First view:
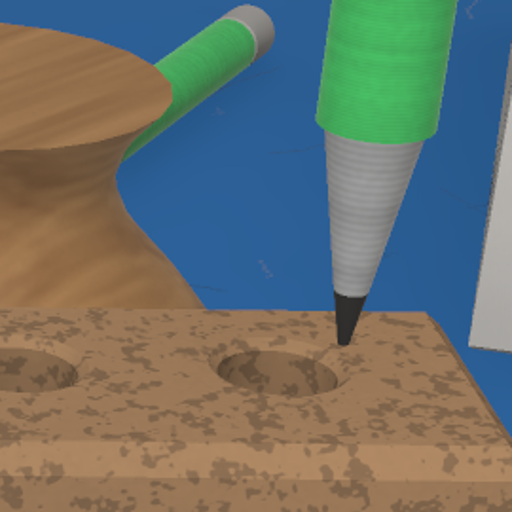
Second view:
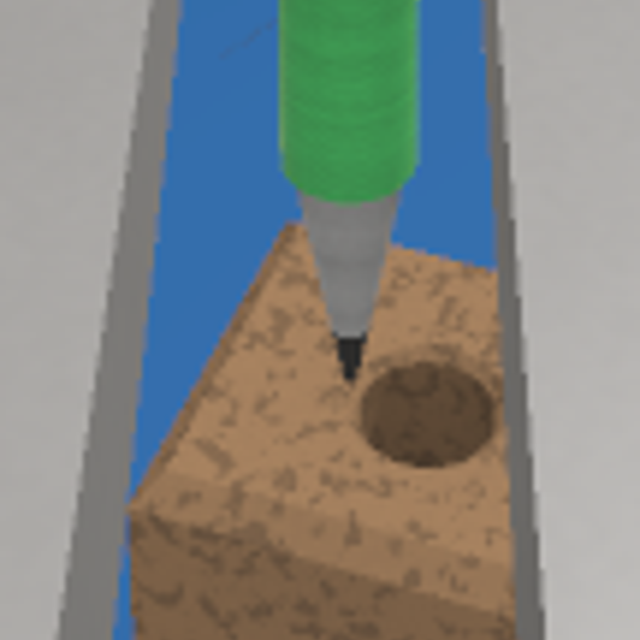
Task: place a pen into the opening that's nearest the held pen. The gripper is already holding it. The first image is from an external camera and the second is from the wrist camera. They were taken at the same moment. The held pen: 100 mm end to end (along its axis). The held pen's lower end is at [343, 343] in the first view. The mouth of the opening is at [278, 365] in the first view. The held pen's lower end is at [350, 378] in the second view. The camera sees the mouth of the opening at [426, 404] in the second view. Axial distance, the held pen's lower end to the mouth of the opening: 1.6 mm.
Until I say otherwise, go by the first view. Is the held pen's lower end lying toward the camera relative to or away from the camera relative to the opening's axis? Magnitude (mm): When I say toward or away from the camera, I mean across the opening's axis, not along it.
away, 2.3 mm
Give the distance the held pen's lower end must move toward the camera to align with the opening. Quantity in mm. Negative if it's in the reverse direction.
+2.3
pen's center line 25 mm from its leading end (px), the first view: [388, 42]
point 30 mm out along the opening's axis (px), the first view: [328, 1]
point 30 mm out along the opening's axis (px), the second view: [430, 38]
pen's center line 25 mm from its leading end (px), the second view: [348, 75]
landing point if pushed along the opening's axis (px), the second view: [350, 396]
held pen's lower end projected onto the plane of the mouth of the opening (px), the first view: [340, 361]
